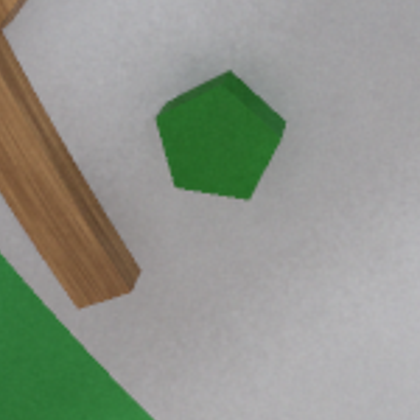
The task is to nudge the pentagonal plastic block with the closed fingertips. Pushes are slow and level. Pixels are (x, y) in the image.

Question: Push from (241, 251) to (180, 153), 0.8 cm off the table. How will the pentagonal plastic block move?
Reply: It slides, and turns clockwise by about 25° (seen from above).

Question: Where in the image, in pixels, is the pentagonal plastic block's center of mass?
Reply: (219, 138)

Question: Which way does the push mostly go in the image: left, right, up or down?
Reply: up
